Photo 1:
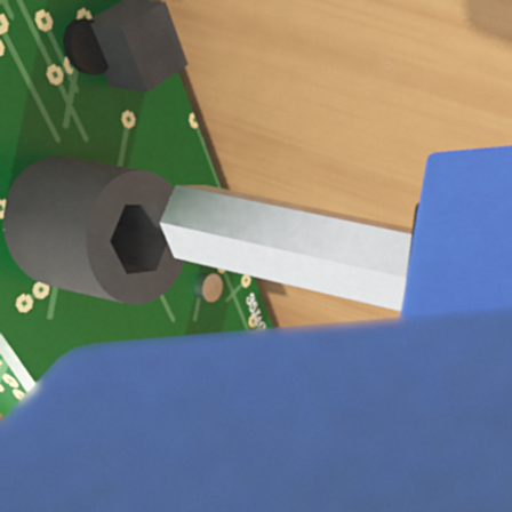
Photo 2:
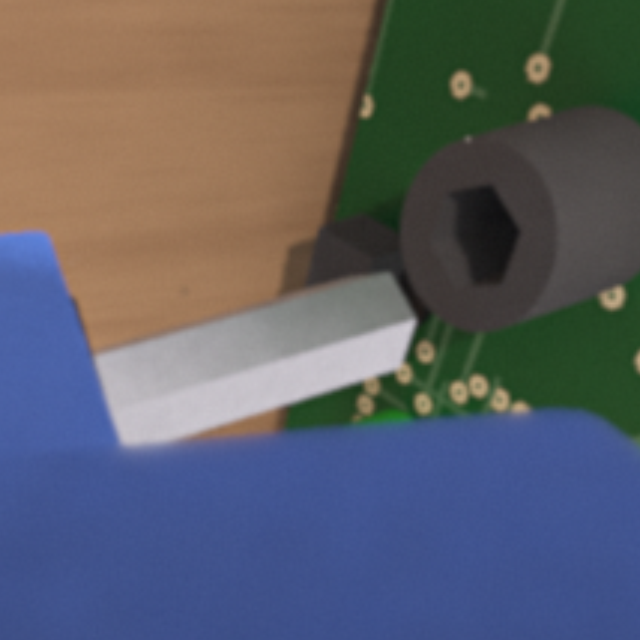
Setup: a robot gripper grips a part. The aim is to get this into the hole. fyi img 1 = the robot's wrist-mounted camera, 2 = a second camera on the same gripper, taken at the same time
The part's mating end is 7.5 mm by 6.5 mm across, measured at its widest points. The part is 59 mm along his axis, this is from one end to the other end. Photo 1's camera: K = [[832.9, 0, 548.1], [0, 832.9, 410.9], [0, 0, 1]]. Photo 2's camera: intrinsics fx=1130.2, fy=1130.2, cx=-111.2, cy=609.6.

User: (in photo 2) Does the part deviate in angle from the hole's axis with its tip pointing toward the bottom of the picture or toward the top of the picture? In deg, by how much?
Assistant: Down, 1.3 deg

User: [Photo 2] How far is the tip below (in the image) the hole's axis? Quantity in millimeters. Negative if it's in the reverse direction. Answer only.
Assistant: +3

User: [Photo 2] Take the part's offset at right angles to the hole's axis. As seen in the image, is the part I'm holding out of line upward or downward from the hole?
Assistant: downward

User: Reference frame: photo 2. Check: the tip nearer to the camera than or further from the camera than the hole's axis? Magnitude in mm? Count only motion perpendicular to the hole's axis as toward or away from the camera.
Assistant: Further, 2 mm

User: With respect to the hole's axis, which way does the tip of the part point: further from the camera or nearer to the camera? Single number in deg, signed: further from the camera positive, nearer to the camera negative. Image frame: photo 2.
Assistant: +1.2

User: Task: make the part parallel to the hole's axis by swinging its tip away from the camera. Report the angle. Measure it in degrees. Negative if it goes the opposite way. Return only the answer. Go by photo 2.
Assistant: -1.2

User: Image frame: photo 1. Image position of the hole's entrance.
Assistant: (141, 238)

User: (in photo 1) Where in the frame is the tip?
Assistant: (185, 219)

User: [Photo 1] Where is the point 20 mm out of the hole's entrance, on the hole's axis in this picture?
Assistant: (315, 274)

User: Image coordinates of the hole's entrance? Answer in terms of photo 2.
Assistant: (473, 238)

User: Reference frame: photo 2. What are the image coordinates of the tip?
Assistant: (379, 320)

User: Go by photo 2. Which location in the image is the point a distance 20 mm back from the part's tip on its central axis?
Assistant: (137, 393)

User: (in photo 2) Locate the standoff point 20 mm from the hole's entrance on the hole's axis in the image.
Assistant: (236, 312)

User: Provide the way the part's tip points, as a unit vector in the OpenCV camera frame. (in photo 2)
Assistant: [0.91, -0.31, 0.29]

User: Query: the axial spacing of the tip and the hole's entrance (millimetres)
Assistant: 8 mm

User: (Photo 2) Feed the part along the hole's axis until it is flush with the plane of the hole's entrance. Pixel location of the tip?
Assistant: (462, 292)

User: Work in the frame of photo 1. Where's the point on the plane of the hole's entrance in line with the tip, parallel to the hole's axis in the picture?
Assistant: (120, 207)
